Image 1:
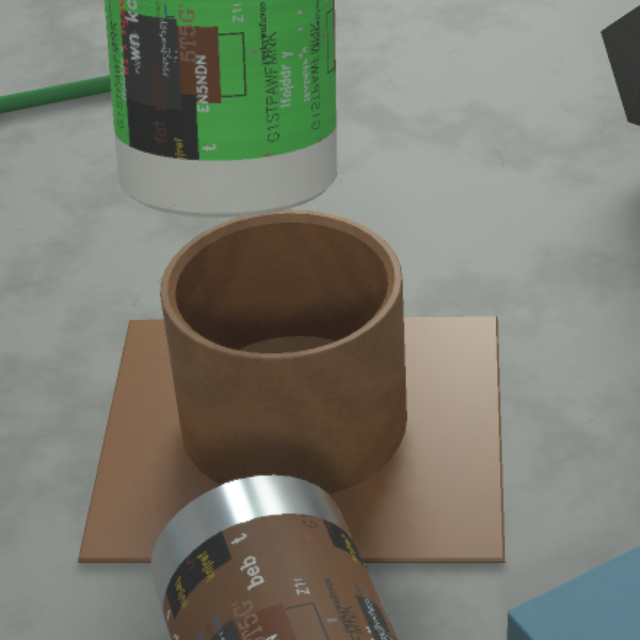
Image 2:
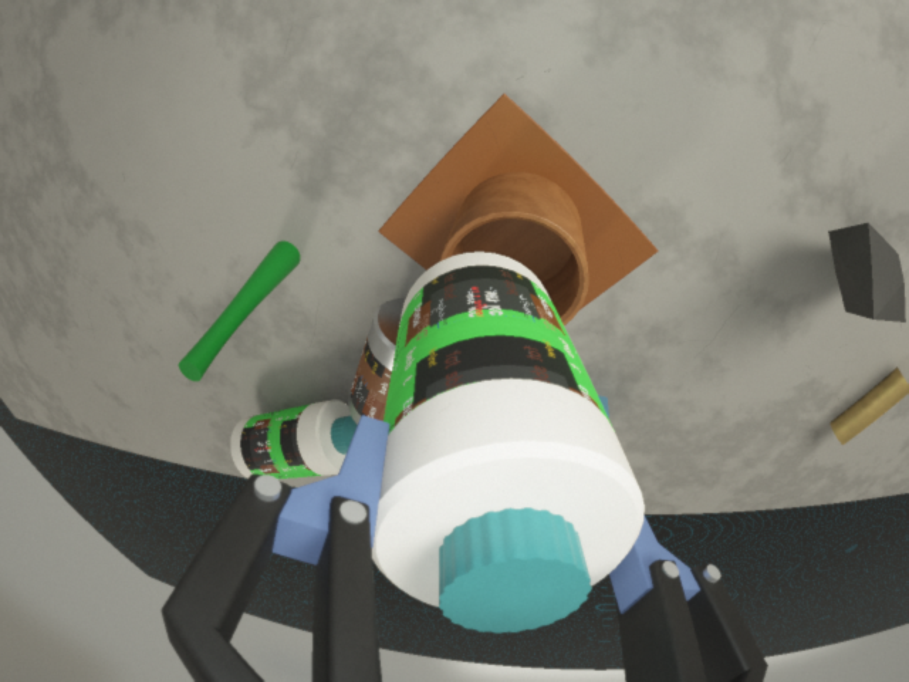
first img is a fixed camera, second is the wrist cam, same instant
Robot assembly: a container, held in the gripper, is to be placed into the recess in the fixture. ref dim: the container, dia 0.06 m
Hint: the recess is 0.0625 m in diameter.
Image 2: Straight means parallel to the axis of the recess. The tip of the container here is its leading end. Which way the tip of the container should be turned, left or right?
It should be turned to the right.

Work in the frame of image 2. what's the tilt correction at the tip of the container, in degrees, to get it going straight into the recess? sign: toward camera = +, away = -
+12°

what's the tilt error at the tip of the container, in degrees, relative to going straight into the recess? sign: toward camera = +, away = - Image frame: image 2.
-12°

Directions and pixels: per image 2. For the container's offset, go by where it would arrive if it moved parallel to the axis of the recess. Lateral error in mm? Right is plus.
-12 mm

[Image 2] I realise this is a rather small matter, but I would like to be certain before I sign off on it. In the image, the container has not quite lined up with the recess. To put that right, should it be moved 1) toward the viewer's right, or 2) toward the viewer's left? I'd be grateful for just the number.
1

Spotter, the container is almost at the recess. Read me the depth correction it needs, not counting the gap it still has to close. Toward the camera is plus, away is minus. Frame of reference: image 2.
-2 mm

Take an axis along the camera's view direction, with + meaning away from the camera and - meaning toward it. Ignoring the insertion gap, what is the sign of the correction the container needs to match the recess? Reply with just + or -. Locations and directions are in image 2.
+

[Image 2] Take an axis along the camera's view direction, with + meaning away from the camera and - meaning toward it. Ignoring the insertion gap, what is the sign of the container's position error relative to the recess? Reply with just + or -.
-
